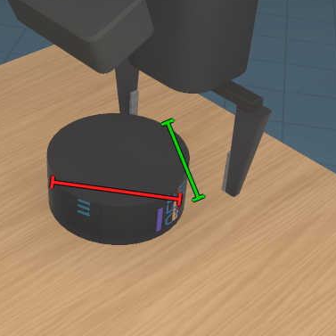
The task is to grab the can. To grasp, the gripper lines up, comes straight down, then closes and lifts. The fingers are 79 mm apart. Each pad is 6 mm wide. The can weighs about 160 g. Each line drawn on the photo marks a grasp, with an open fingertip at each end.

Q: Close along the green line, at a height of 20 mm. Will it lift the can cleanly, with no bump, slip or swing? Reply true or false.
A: false
